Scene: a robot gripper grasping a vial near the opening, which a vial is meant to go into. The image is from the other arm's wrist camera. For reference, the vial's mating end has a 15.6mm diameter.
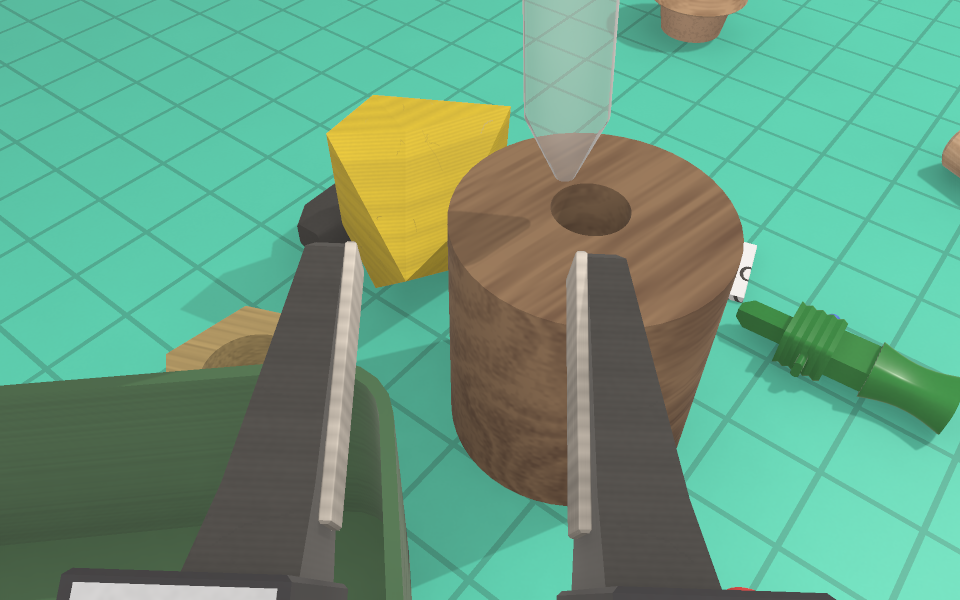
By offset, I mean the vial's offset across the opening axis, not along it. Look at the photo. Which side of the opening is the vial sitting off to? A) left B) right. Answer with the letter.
A
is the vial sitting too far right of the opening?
no
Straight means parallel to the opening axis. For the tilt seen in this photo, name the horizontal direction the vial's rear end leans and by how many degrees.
Left, 4°
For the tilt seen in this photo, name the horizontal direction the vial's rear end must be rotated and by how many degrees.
Right, 4°
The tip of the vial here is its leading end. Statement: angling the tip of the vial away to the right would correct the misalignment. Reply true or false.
false
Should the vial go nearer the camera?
No
